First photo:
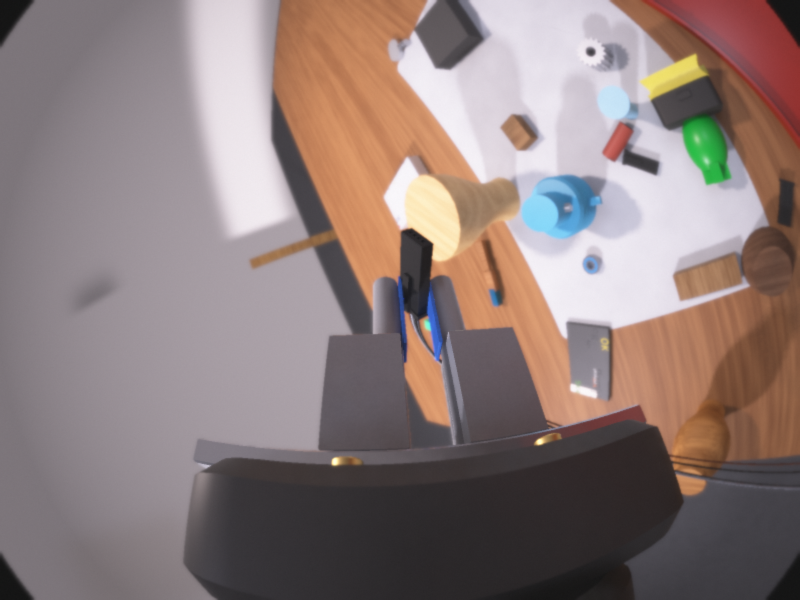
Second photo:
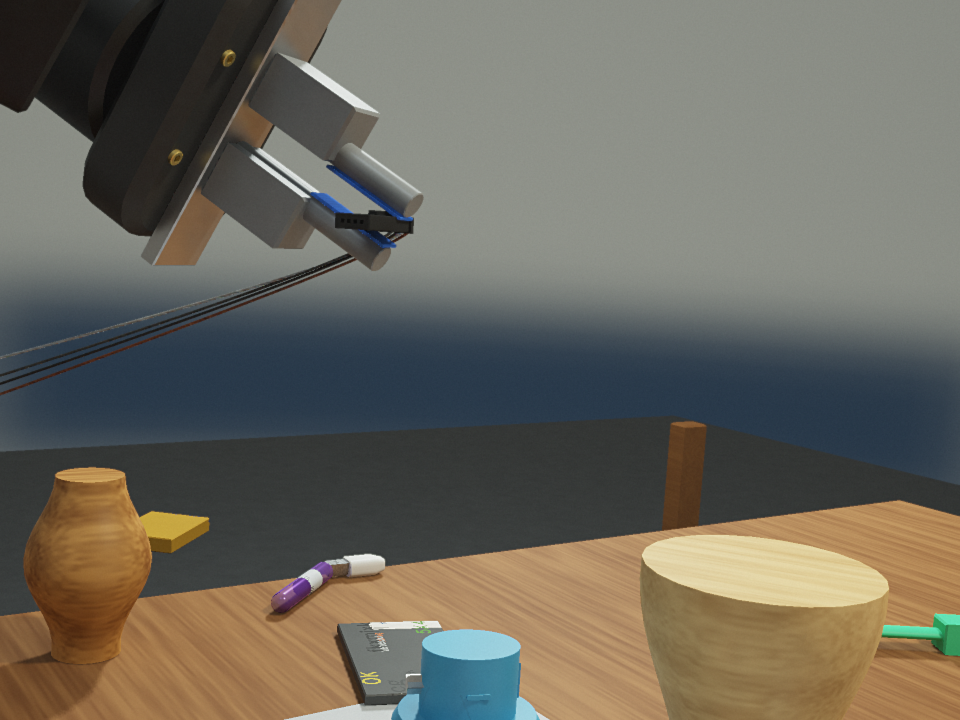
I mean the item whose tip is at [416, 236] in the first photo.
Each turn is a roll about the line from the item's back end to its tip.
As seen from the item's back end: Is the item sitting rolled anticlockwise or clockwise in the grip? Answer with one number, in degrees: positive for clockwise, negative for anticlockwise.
30
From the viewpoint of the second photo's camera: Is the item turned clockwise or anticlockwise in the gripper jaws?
Anticlockwise
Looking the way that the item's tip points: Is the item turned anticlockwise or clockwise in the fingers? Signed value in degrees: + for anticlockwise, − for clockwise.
-30
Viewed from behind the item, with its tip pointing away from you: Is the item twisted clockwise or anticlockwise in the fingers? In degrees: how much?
30° clockwise
